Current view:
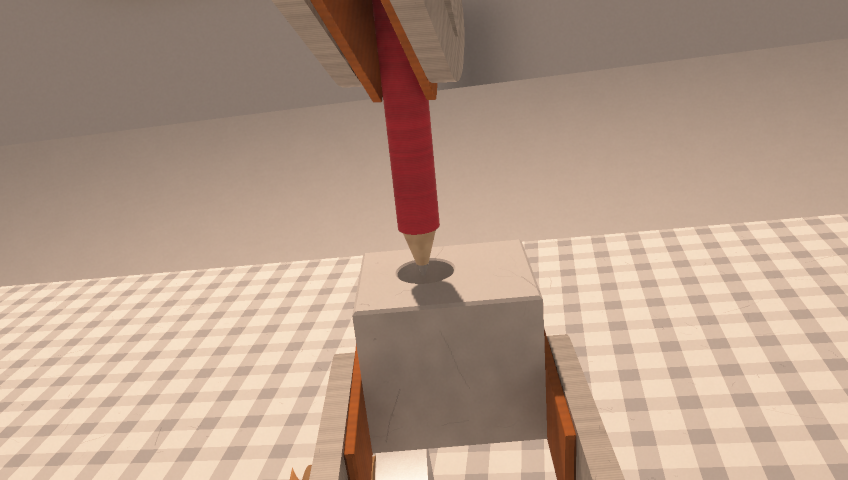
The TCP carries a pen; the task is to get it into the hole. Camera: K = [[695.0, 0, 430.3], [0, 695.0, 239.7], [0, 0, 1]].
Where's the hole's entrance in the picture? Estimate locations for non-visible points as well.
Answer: (425, 270)

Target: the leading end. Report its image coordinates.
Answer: (423, 274)

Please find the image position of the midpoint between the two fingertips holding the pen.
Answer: (408, 57)

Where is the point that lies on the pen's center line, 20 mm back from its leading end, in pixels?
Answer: (414, 180)

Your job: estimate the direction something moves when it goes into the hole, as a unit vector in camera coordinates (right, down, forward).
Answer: [0.09, 0.92, 0.38]

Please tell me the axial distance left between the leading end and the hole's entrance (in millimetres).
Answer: 0.2

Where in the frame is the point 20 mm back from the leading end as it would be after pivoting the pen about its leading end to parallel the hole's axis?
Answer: (414, 180)

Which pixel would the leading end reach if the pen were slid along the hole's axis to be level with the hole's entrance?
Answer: (423, 275)

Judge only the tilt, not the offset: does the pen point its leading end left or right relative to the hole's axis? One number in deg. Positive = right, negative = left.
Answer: 0

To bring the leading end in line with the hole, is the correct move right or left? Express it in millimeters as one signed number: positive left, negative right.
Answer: -0.4

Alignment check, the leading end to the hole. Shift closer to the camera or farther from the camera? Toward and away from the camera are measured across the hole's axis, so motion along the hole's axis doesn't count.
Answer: Farther

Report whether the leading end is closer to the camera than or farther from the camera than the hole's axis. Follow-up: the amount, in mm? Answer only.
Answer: 2.3 mm closer

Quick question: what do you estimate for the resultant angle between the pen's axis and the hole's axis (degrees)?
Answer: 0
